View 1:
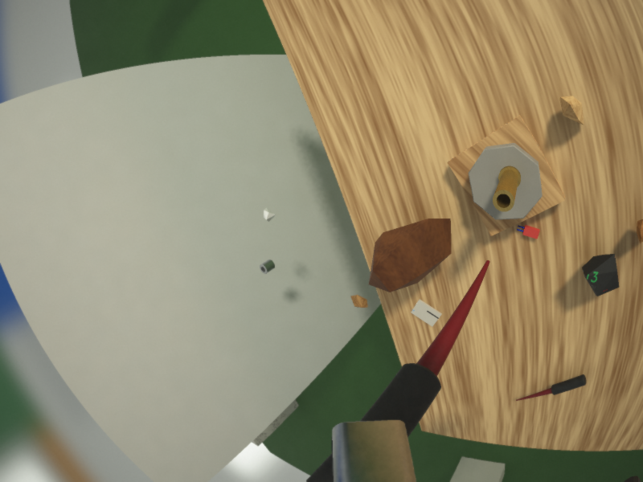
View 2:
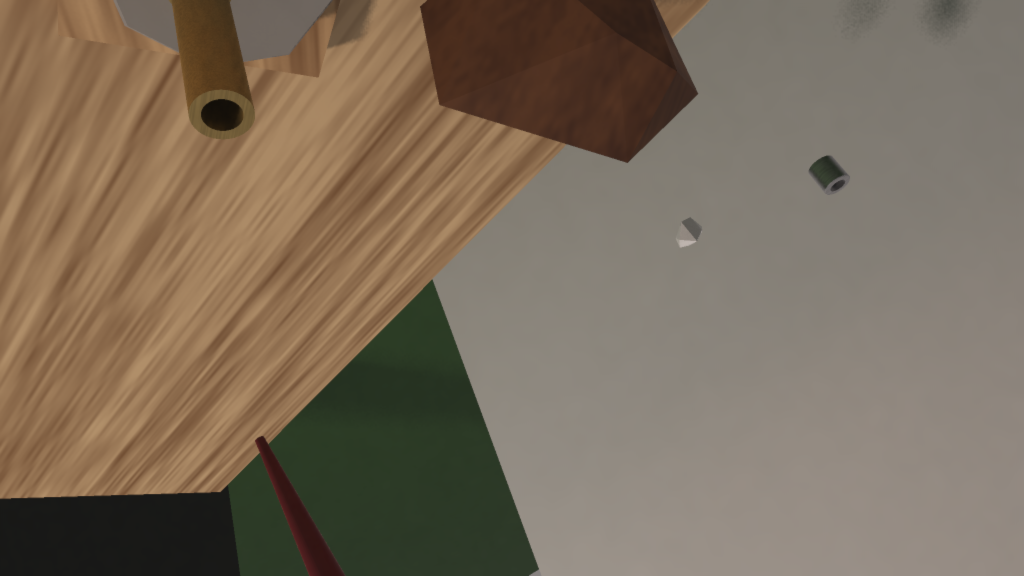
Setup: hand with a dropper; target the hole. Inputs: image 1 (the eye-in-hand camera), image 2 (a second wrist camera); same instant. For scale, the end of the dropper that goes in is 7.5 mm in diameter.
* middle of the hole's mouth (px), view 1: [503, 200]
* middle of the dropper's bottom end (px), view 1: [488, 261]
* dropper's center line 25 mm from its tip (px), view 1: [463, 308]
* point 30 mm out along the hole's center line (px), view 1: [498, 219]
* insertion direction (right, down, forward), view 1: [0.60, -0.42, 0.68]
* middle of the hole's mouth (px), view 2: [222, 115]
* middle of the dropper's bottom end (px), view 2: [259, 439]
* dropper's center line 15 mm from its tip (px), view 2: [298, 518]
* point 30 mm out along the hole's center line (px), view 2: [240, 211]
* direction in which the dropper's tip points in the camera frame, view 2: [-0.56, -0.69, 0.45]
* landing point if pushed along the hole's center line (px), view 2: [205, 116]
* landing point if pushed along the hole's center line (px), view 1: [507, 197]
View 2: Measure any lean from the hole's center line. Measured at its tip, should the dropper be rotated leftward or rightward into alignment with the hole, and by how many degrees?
Rightward, 13.6°
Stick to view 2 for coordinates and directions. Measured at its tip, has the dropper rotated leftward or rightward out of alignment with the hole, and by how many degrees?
Leftward, 13.6°
